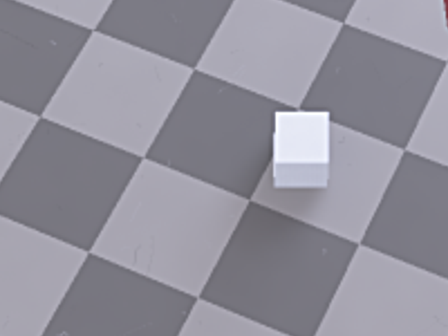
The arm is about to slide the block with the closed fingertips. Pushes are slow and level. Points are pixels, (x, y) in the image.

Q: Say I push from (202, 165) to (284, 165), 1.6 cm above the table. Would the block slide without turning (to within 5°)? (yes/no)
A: no
